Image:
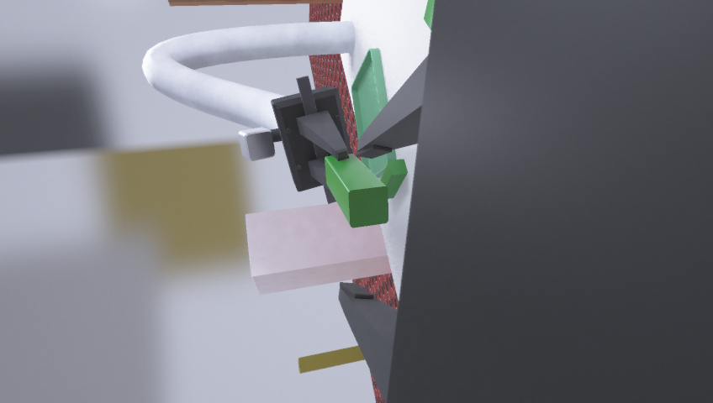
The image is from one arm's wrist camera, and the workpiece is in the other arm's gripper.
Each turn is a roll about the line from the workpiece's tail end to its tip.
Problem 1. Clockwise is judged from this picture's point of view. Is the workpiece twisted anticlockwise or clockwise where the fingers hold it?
clockwise
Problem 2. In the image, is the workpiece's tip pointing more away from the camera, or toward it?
toward
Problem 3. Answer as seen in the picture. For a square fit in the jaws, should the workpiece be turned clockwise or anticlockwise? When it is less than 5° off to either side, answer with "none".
anticlockwise
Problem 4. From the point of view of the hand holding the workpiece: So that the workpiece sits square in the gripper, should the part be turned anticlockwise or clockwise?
clockwise
